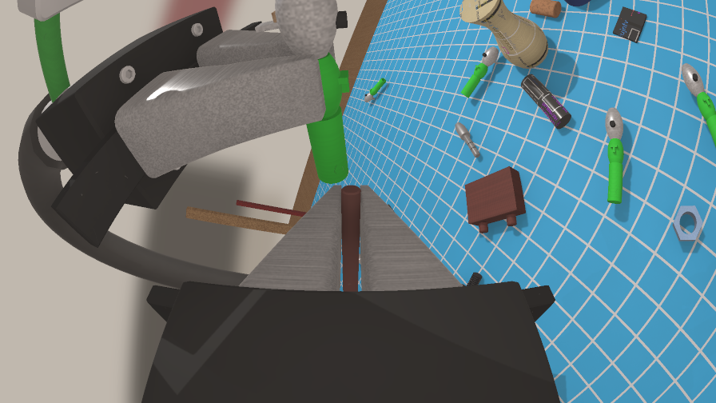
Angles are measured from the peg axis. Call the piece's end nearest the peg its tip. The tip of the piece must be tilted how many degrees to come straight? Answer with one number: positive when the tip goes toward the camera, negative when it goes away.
+20°

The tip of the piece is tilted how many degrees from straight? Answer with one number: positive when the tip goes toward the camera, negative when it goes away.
-20°

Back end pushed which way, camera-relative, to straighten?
Away from the camera.

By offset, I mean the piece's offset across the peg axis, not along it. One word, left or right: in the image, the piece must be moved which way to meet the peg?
right

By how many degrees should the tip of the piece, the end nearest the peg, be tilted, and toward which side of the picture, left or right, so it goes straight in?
5° to the left

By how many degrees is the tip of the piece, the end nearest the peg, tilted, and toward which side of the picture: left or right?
5° to the right

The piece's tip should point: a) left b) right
a

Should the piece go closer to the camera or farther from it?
Closer

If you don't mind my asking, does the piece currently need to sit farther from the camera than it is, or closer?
closer
